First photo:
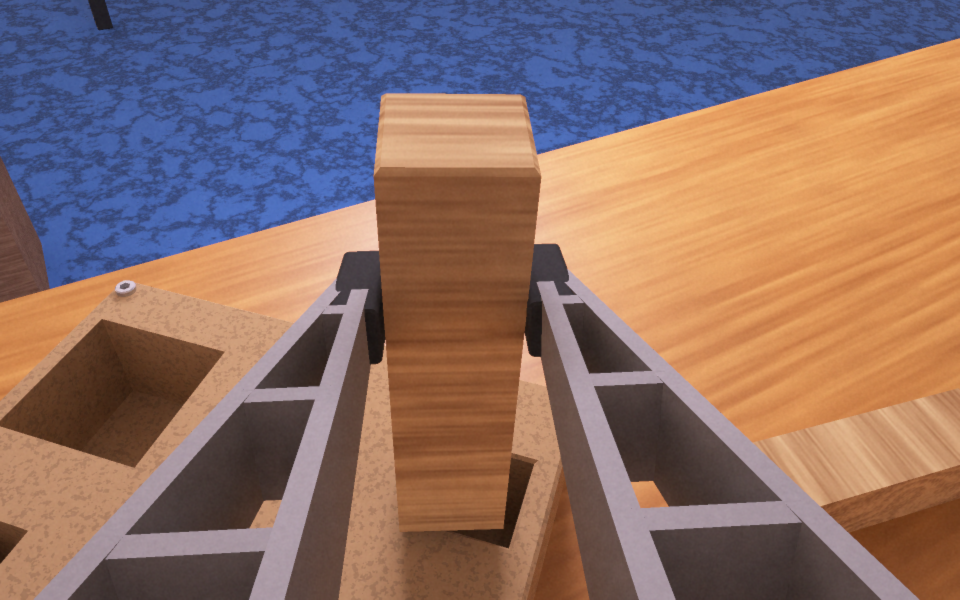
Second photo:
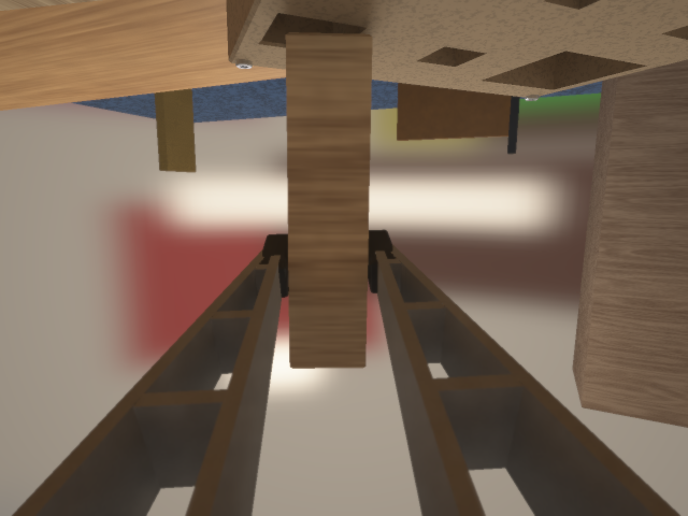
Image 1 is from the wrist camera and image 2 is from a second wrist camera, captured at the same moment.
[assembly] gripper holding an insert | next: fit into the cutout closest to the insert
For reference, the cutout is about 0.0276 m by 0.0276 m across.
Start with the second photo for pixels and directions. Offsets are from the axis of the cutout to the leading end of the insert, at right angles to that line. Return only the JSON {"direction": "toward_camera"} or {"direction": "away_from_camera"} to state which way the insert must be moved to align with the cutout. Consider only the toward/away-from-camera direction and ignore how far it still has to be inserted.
{"direction": "away_from_camera"}

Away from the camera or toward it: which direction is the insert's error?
Toward the camera.

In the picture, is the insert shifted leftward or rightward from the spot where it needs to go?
It's shifted rightward.

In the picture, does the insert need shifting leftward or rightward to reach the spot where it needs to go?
It needs shifting leftward.

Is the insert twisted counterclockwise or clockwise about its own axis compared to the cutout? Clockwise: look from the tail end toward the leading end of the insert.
Counterclockwise

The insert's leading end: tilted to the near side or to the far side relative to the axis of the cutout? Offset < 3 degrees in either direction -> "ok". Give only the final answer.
ok
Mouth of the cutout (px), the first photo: [474, 488]
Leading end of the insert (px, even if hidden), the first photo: [450, 487]
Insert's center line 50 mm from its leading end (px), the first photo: [452, 363]
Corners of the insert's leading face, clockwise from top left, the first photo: [405, 451], [492, 449], [498, 527], [403, 530]
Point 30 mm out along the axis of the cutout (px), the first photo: [477, 421]
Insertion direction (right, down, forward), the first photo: [-0.03, 0.74, 0.67]
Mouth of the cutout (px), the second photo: [309, 36]
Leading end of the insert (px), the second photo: [329, 46]
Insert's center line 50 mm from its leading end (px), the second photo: [328, 195]
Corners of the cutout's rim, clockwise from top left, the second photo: [279, 14], [363, 28], [333, 53], [261, 43]
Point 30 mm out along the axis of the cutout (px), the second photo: [310, 127]
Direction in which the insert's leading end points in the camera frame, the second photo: [0.01, -0.99, -0.16]
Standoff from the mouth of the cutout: 4 mm
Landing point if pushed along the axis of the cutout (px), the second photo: [329, 34]
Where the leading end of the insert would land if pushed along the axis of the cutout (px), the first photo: [450, 495]
